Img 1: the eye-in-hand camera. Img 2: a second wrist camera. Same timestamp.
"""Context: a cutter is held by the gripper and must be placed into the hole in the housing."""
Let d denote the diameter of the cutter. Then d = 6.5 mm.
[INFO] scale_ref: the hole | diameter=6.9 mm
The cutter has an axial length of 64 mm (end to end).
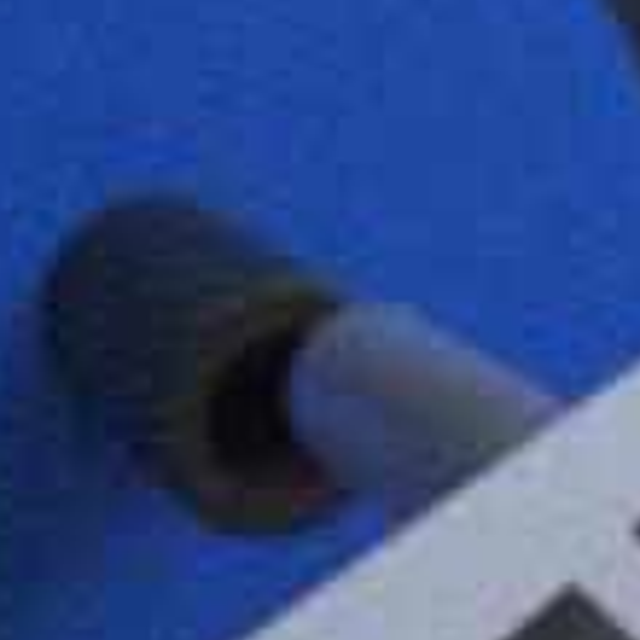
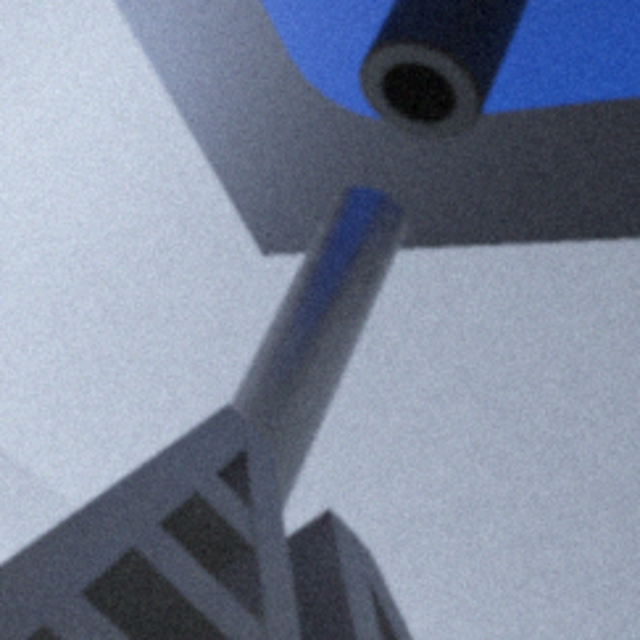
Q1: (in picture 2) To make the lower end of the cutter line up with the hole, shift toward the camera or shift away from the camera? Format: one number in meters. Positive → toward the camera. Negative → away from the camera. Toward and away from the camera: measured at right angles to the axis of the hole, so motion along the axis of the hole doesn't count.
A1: 0.0036

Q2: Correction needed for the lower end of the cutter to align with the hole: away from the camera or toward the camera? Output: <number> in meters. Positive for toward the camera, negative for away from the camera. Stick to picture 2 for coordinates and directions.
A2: 0.0036
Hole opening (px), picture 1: [282, 412]
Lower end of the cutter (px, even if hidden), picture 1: [363, 384]
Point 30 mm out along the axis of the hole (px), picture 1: [533, 615]
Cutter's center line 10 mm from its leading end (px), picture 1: [448, 444]
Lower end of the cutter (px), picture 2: [372, 210]
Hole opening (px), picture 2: [418, 93]
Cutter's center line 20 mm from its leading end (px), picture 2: [282, 401]
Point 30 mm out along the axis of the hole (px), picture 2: [291, 358]
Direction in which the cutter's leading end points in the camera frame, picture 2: [0.40, -0.61, 0.68]
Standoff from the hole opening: 0.0112 m
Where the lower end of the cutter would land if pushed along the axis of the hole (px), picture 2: [413, 123]
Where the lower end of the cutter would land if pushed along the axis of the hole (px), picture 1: [283, 326]

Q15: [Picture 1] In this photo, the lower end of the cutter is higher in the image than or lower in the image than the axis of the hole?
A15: Higher

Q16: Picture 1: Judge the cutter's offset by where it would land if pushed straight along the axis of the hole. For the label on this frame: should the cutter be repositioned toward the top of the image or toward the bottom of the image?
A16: Bottom

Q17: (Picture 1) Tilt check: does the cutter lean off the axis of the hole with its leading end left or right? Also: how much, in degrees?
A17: 0.0°
